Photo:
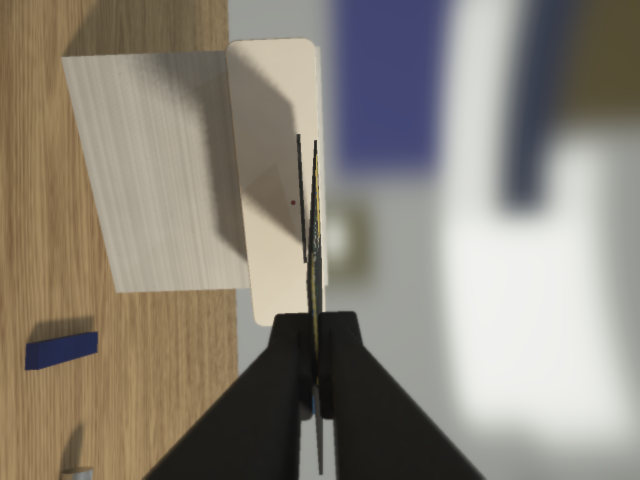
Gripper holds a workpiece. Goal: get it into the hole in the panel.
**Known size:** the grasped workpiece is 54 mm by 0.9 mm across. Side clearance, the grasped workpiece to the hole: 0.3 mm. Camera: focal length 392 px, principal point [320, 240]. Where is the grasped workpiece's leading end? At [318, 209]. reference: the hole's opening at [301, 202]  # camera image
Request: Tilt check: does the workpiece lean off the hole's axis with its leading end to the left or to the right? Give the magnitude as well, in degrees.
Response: 0 deg
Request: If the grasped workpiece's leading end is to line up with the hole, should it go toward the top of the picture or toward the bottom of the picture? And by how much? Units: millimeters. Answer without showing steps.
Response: 0.0 mm
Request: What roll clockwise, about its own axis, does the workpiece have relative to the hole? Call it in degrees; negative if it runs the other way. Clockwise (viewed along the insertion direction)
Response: 0
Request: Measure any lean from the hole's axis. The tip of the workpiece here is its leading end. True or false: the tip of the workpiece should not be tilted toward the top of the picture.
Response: True
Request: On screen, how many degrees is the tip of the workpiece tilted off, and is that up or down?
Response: 10°, up
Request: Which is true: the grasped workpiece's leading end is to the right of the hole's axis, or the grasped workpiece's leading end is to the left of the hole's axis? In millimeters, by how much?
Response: Right, 6.9 mm
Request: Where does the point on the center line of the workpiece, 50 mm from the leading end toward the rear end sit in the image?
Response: [317, 286]
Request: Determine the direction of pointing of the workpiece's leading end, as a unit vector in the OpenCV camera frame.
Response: [0.00, -0.49, 0.87]
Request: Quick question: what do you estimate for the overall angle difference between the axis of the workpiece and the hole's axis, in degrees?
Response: 10 deg
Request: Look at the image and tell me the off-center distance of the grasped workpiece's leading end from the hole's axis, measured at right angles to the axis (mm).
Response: 6.9 mm
